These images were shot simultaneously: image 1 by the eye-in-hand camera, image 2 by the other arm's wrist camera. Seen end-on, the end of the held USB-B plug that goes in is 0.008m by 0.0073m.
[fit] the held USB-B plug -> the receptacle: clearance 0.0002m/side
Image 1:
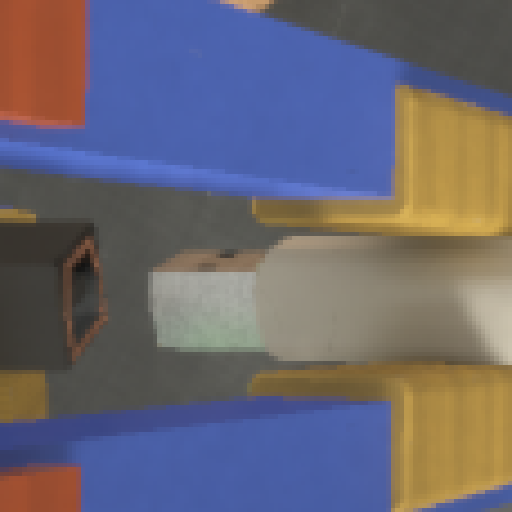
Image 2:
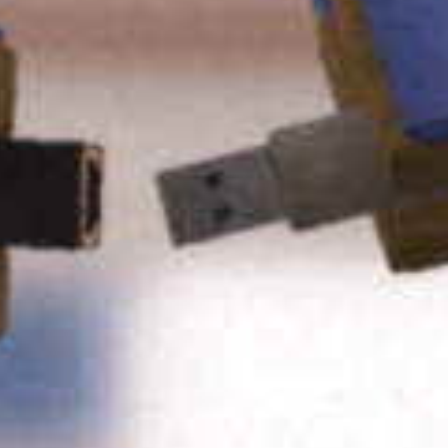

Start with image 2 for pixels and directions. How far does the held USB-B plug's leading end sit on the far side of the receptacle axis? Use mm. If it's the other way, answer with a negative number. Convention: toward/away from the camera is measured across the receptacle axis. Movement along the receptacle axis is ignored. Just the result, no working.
-0.7
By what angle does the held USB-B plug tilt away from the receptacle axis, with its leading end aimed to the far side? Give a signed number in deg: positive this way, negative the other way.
-7
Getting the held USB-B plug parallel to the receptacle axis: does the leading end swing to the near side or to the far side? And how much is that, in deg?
7° to the far side
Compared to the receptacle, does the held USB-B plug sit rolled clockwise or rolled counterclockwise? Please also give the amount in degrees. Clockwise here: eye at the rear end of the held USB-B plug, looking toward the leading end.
2° clockwise
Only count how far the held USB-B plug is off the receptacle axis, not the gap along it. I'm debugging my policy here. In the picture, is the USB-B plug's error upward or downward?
Downward
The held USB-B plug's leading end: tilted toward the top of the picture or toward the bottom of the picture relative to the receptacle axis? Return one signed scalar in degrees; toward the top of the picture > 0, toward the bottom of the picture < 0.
-17
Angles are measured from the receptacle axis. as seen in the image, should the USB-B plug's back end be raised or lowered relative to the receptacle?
it should be lowered.
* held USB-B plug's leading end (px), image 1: (173, 296)
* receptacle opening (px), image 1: (83, 295)
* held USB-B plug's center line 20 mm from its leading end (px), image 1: (361, 298)
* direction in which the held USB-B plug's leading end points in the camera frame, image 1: [-0.94, 0.00, 0.33]
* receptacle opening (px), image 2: (93, 196)
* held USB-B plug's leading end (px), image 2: (165, 212)
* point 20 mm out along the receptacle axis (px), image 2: (282, 203)
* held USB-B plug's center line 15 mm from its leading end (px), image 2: (306, 176)
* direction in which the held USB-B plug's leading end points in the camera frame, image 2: [-0.96, 0.25, 0.11]
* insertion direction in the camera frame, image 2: [-0.97, -0.03, 0.25]
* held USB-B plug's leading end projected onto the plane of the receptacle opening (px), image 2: (91, 209)
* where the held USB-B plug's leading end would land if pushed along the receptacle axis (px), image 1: (89, 296)
